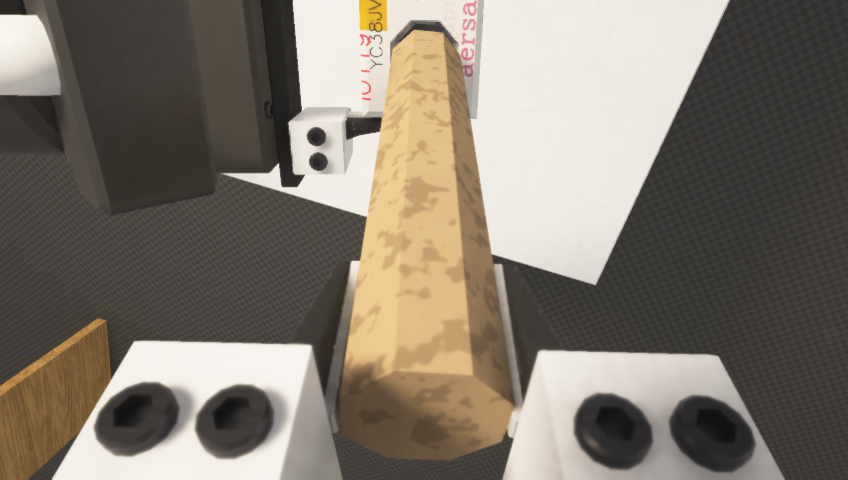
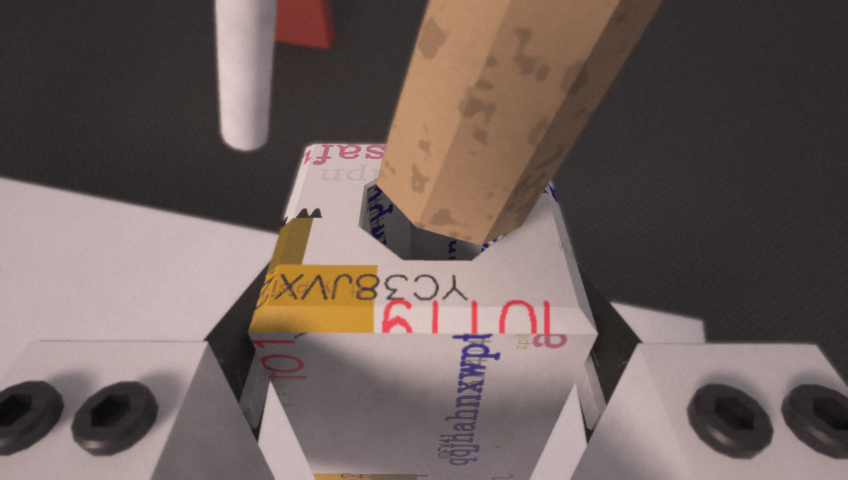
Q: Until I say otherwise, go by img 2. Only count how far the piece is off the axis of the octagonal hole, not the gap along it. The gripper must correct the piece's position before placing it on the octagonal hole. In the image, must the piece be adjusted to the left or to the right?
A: To the left
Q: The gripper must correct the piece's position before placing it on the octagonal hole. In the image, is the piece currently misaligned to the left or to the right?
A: To the right
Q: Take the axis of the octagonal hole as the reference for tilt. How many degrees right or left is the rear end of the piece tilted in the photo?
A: 17° right.
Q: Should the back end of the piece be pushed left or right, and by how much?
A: Left, 17°
